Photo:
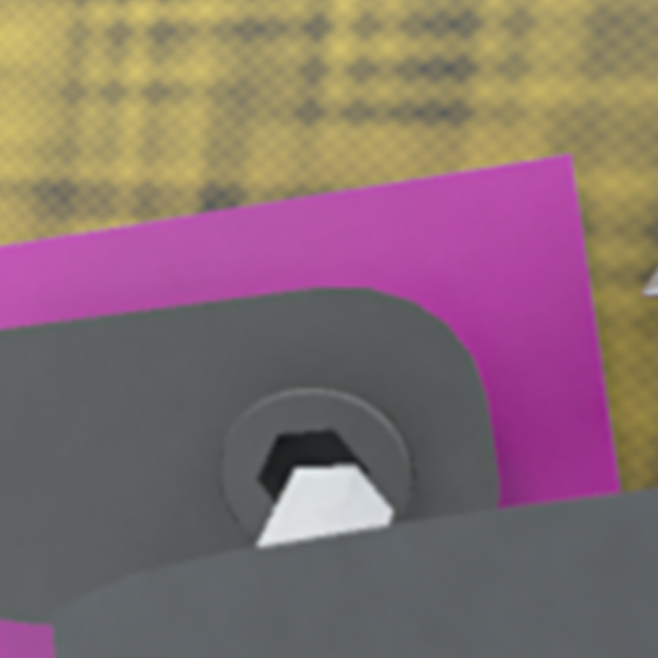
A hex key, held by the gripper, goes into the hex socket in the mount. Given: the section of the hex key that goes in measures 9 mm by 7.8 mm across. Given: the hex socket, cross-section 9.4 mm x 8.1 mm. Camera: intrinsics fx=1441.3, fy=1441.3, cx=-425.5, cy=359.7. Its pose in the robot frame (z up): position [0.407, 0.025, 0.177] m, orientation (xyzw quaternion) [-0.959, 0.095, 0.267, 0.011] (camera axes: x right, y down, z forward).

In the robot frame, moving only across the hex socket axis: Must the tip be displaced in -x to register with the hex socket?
Yes

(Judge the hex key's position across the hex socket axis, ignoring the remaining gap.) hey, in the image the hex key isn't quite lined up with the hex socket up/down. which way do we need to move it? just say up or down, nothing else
up

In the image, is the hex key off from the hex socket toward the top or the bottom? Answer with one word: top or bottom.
bottom

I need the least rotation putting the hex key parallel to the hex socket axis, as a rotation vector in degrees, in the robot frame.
[-12, 6, 0]

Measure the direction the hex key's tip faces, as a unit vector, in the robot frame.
[0.11, 0.22, -0.97]

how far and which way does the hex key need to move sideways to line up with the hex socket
2 mm left

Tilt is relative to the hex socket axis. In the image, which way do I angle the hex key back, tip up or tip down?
Tip down

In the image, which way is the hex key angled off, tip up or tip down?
Tip up

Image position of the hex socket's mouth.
(311, 475)

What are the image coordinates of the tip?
(332, 509)

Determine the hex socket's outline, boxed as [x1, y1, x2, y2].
[258, 429, 366, 520]

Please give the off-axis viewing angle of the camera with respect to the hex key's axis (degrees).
22

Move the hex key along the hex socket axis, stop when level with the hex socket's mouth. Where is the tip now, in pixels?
(339, 496)
